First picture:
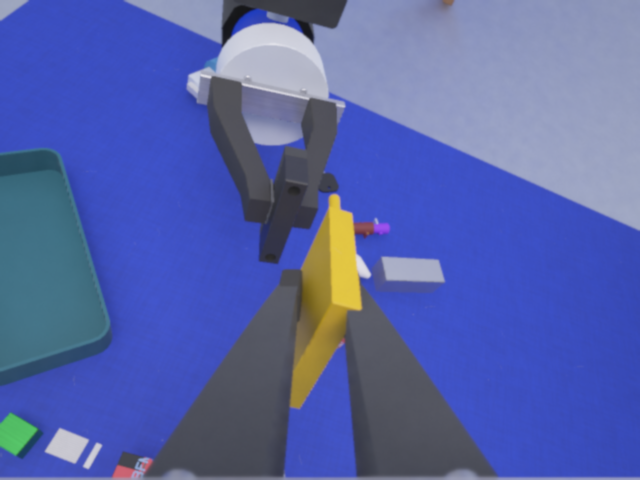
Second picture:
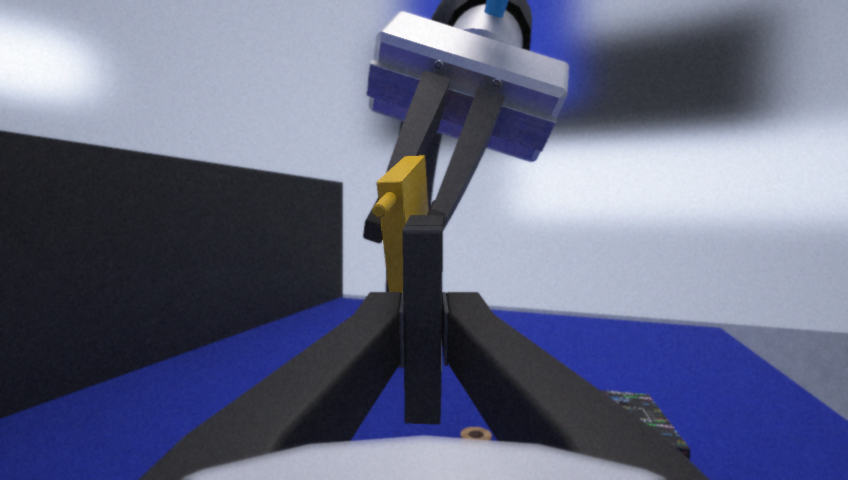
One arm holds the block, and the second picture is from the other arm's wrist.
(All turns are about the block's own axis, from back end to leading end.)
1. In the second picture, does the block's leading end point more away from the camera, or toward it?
toward

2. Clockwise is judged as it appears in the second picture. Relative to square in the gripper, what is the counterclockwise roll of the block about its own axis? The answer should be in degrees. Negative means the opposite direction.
20

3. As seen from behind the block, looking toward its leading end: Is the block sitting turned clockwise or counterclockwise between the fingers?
clockwise
